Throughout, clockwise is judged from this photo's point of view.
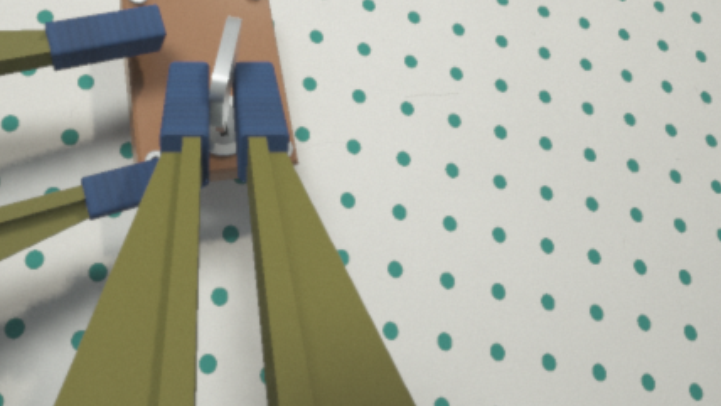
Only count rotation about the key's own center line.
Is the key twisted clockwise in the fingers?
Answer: Yes

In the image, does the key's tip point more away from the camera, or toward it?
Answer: Away
